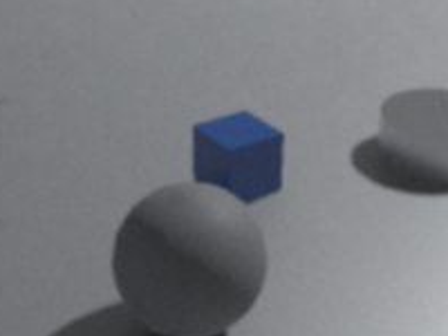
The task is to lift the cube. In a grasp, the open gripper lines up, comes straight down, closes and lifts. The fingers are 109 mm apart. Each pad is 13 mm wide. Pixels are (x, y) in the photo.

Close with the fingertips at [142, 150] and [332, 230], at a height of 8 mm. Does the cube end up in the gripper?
Yes
